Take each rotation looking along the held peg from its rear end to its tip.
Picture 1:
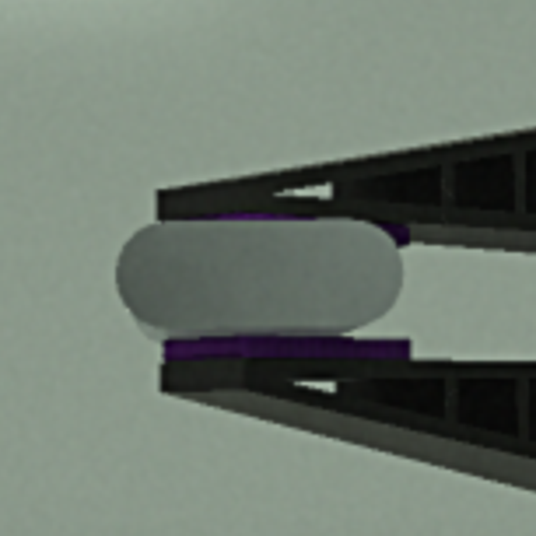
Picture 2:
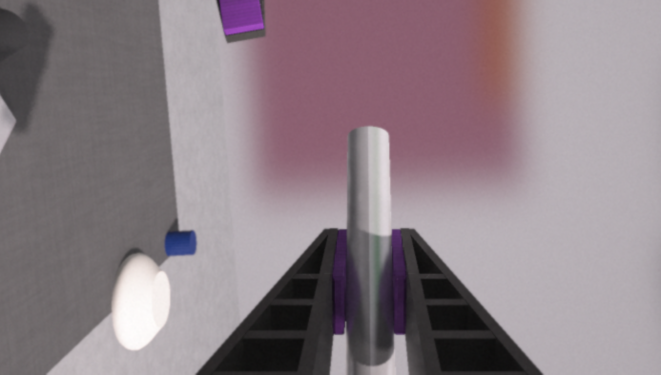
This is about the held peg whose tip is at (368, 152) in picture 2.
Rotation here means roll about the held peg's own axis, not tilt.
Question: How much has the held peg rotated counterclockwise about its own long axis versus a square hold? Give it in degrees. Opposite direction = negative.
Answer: 0
